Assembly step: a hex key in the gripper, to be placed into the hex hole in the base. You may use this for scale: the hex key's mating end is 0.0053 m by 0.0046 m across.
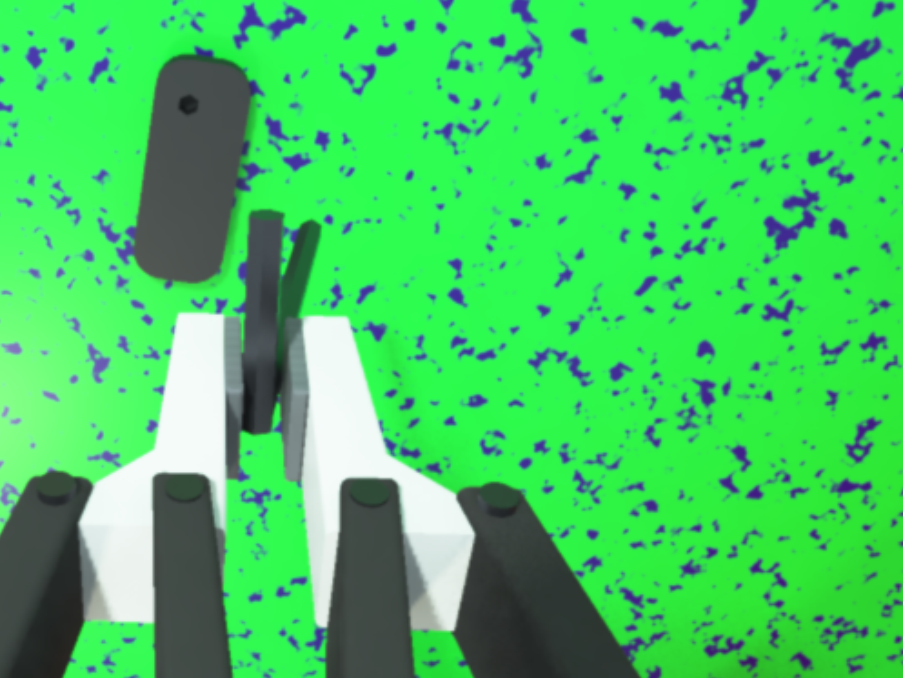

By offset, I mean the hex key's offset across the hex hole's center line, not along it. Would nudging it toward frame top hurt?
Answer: No
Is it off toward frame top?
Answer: No
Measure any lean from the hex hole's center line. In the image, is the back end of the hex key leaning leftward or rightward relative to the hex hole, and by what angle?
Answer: Leftward, 10°
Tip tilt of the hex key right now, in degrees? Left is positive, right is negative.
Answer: -10°
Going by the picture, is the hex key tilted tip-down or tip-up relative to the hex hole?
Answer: tip-down
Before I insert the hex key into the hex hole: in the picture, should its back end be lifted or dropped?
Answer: Dropped
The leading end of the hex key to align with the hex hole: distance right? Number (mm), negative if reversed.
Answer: -28
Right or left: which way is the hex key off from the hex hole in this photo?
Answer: It's off to the right.
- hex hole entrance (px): (188, 105)
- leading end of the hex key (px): (311, 229)
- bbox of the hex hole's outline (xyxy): [178, 94, 198, 115]
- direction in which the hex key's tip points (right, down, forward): [0.19, -0.39, 0.90]
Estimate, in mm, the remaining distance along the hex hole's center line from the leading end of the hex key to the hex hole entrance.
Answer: Hard to tell when looking along the axis: about 69 to 102 mm. A look from the side would help.
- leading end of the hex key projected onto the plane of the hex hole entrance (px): (286, 121)
